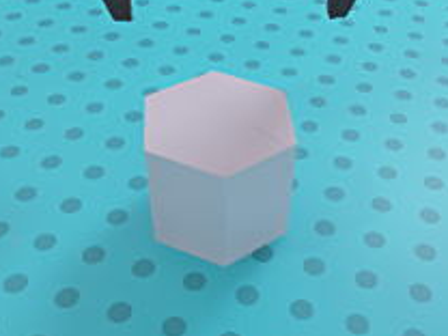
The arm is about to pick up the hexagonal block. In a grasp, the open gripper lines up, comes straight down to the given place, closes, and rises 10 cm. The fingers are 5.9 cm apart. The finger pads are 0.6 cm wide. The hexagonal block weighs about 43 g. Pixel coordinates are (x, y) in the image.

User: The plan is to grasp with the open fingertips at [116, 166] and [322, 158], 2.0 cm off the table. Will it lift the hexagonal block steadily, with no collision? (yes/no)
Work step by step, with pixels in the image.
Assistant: Way in: clear.
The fingers overlap it by 1.5 cm from their tips.
Width at the pads: 3.8 cm
Once gripped, the pads press on it head-on.
Weight: about 43 g
Center of mass: [219, 166], 0.1 cm horizontally from the middle of where it's gripped
The pads can hold that.
Answer: yes
